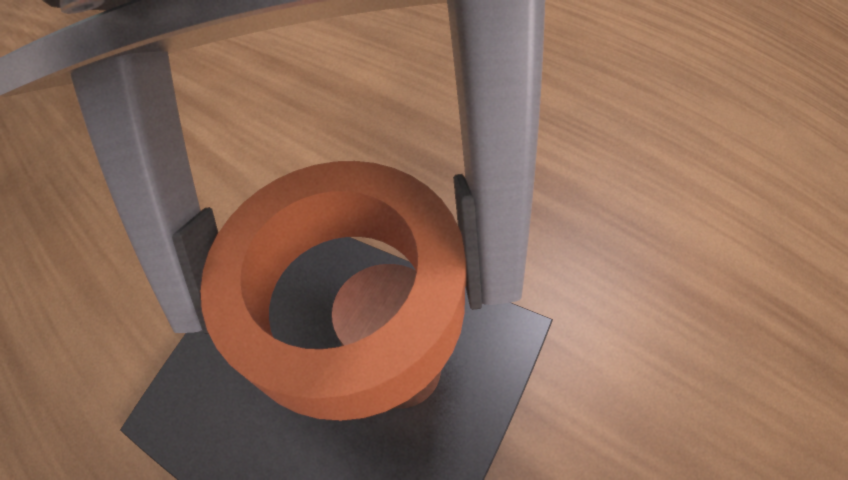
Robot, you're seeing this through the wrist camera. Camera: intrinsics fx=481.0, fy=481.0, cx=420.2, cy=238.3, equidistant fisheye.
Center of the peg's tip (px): (386, 310)
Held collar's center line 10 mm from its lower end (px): (330, 272)
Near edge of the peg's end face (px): (401, 358)
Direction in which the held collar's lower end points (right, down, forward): [0.07, 0.56, 0.83]
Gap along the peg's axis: 0.0035 m
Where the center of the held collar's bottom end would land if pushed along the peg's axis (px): (347, 312)

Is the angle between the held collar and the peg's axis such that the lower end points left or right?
Right

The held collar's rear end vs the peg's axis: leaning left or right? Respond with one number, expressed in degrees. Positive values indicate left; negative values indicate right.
2
